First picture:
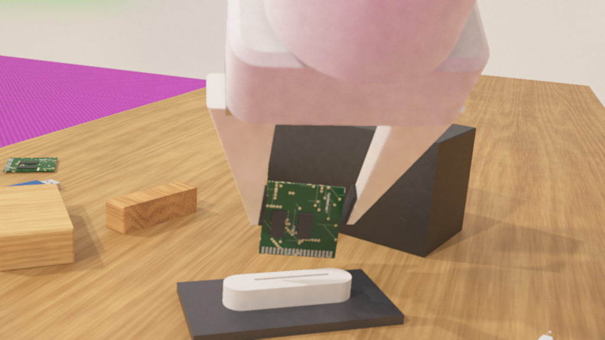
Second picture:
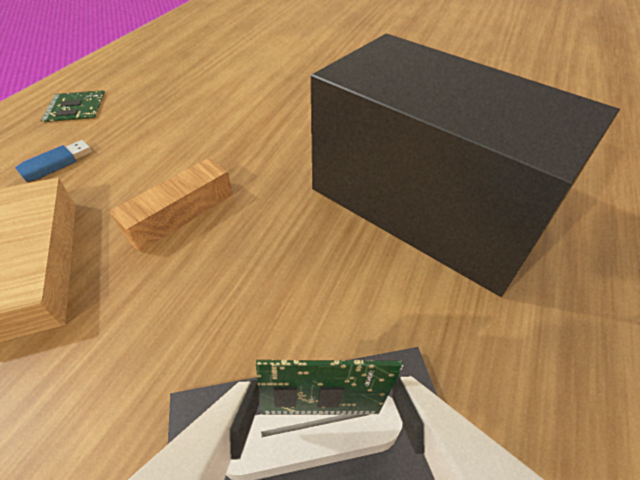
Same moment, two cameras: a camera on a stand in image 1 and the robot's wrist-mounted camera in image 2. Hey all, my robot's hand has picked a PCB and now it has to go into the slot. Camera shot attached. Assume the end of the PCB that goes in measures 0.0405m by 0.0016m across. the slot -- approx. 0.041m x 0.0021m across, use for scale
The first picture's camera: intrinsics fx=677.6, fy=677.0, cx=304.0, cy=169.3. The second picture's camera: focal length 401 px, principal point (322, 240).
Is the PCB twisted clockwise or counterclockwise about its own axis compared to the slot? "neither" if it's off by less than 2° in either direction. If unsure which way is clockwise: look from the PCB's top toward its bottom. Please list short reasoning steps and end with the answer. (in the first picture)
Across its bottom, its midline runs from (258, 253) to (334, 258)
Matched to the slot, that would run from (259, 255) to (332, 255)
So it's rolled about 10° clockwise
Answer: Clockwise
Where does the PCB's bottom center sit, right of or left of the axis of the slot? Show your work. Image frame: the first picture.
Bottom at (296, 255), slot at (292, 276)
Gap along the axis ≈ 12.1 mm
Pushed straight in, it lands at (295, 276)
Its miss has a component of 2.8 px right
Scale that way ≈ 1.89 px/mm
Offset = 2.8 / 1.89 = 1.5 mm
Answer: Right
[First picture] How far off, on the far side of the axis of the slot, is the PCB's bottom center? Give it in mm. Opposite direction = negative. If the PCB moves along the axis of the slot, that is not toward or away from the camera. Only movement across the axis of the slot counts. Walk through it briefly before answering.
The first picture: bottom at (296, 255), slot at (292, 276)
The second picture: bottom at (320, 412), slot at (316, 422)
Let g be the gap along the axis, d the offset away from the first picture's camera, and s the offset to the right in the first picture
s ≈ 1.5 mm
In the first picture it looks 10.9 mm out along the axis: 0.91 g + 0.42 d = 10.9
In the second picture it looks 3.2 mm out along the axis: 0.29 g + 0.95 d - 0.15 s = 3.2
Solving: g = 12.0 mm, d = -0.1 mm
Answer: -0.1
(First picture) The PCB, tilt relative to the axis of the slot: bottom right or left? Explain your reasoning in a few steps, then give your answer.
Bottom at (296, 255)
30 mm back along its center line: (304, 201)
If it were straight, that would be at (300, 201)
The difference has a component of 3.5 px right
At about 1.96 px/mm, that's 3.5 / 1.96 = 1.8 mm
Its top leans asin(1.8 / 30) = 3° that way, so its bottom points left
Answer: Left
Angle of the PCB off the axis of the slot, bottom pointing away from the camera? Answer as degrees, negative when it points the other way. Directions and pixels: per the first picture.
-1
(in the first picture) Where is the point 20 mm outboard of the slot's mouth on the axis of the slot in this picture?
(295, 241)
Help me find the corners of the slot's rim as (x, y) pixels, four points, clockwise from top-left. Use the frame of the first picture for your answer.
(254, 278), (328, 273), (329, 274), (255, 280)
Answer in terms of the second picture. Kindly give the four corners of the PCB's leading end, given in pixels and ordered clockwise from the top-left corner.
(262, 410), (377, 410), (378, 414), (262, 415)
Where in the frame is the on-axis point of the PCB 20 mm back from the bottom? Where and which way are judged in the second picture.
(325, 389)
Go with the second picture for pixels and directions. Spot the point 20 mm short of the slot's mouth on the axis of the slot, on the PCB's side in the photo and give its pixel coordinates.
(316, 403)
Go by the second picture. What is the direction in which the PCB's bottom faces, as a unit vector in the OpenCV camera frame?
[-0.07, 0.67, 0.74]
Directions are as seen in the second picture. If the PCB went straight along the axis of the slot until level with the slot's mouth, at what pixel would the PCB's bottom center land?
(320, 423)
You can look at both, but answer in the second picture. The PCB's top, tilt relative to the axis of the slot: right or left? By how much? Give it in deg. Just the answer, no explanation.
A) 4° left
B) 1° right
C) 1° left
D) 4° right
D
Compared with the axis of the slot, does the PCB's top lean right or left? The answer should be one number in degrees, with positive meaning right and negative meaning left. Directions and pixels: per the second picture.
4
